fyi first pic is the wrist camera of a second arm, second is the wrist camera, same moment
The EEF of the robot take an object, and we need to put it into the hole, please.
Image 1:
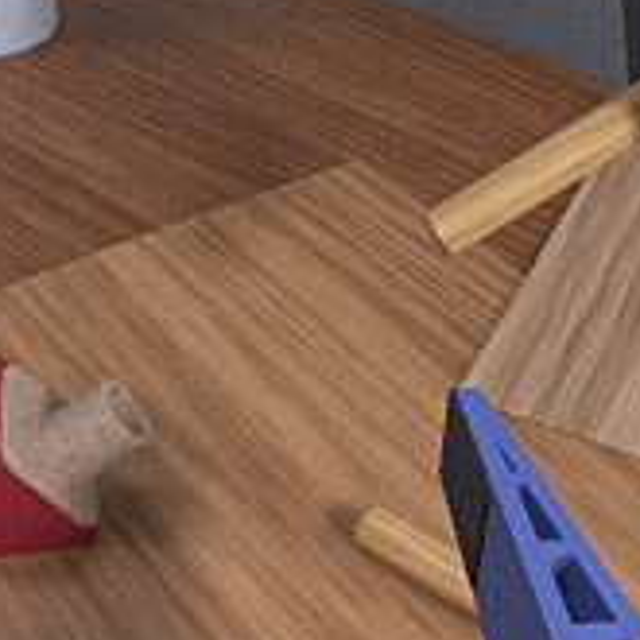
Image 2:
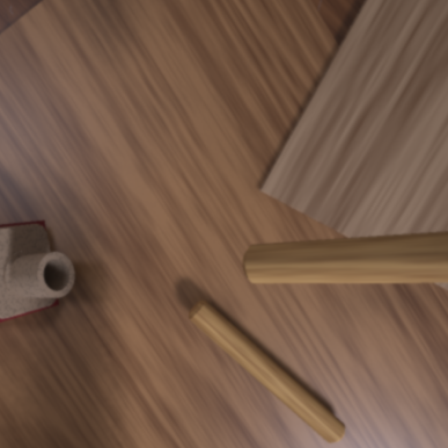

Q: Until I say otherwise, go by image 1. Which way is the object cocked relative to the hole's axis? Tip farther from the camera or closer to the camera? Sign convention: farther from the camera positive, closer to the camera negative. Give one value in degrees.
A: 1
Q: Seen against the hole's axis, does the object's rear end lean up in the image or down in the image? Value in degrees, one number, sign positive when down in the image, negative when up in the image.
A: 1
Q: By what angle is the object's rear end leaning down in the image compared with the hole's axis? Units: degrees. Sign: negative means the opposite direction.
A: 1
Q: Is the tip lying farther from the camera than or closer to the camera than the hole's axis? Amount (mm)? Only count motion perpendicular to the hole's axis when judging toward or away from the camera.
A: 2.2 mm farther
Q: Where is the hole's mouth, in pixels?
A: (126, 411)
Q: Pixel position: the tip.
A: (434, 237)
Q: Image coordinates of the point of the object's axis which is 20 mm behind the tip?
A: (516, 187)
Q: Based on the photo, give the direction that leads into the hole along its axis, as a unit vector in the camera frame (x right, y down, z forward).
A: [-0.80, 0.50, 0.35]
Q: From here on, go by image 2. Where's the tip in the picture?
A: (248, 264)
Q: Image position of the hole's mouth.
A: (56, 274)
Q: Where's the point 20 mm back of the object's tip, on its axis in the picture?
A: (324, 261)
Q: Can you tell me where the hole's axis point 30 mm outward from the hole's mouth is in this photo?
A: (112, 271)
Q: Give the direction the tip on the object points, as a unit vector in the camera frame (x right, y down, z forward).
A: [-0.77, 0.01, 0.64]
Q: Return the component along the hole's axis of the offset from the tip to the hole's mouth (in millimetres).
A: 77.5
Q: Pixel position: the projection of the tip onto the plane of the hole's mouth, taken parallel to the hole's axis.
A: (67, 274)
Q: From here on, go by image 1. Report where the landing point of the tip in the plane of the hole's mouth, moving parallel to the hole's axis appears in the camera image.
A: (140, 426)
